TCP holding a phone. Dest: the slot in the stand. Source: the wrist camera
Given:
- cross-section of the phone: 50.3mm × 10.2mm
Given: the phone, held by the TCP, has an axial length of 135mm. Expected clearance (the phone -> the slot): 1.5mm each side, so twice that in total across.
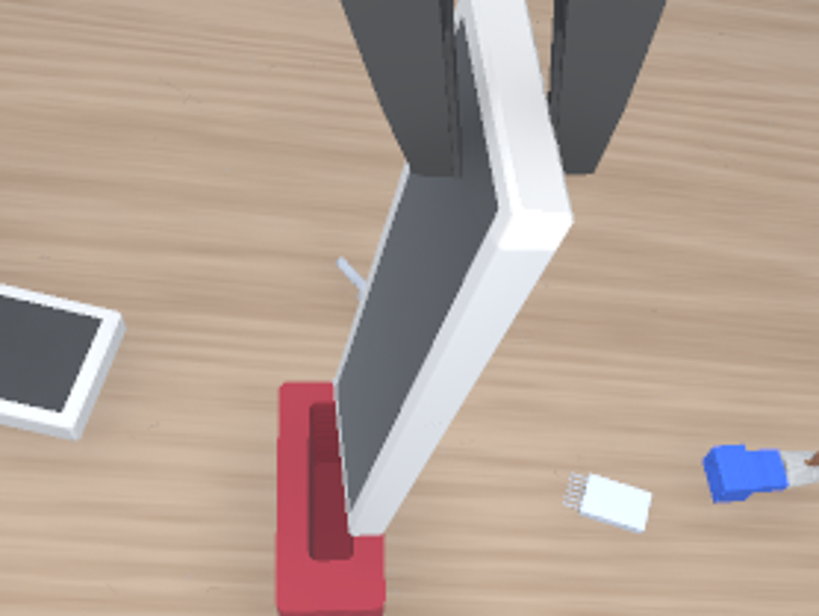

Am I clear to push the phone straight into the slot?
No. Tilt the phone's tail end 10° left, pivoting on its bottom. Roll it 5° clockwise, as seen from its tail end. Move the phone 8.0 mm left and 1.6 mm closer to the camera. Then push it straight in.

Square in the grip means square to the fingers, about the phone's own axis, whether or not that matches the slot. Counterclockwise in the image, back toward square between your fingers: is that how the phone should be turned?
No
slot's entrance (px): x=330, y=478
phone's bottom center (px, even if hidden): x=357, y=456
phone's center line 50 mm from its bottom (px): x=396, y=368
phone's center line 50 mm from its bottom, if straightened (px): x=359, y=362
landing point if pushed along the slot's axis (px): x=357, y=473
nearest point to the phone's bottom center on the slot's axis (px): x=330, y=461
